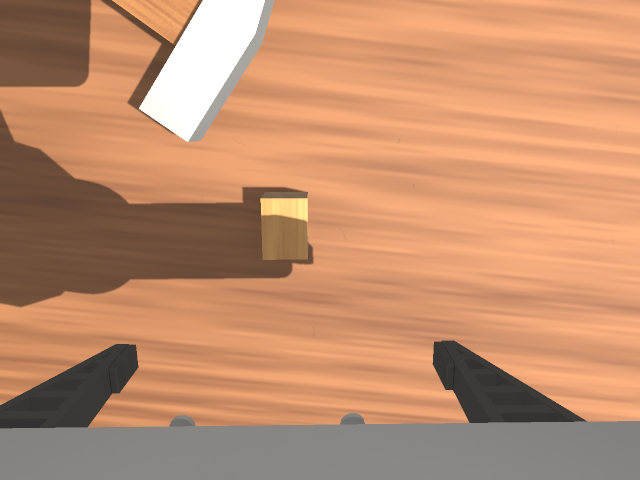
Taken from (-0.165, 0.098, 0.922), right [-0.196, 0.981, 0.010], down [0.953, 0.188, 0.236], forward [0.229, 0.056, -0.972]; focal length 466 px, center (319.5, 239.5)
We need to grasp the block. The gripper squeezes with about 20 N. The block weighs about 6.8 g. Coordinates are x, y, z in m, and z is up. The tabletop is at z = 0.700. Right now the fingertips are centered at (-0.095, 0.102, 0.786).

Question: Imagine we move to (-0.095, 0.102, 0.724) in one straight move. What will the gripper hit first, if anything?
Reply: Nothing

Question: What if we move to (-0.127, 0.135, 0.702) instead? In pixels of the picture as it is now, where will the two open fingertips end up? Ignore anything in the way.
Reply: (277, 222) and (472, 221)

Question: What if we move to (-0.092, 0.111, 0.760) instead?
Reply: (185, 333) and (435, 330)
